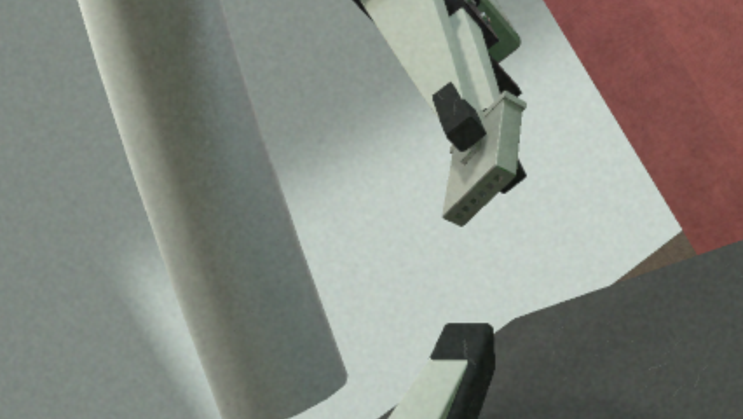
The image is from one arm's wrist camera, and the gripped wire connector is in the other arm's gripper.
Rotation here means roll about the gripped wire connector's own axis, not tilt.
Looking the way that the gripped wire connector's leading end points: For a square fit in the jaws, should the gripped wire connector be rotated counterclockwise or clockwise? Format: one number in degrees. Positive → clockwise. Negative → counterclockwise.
-20.5
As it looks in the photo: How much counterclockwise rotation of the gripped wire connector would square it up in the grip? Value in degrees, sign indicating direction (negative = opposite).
-20.5
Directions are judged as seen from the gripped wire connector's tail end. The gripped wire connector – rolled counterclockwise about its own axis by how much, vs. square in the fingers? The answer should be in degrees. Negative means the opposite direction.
-20.5
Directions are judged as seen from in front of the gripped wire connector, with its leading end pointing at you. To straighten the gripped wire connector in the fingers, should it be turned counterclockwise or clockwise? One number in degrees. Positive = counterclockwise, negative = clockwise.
-20.5
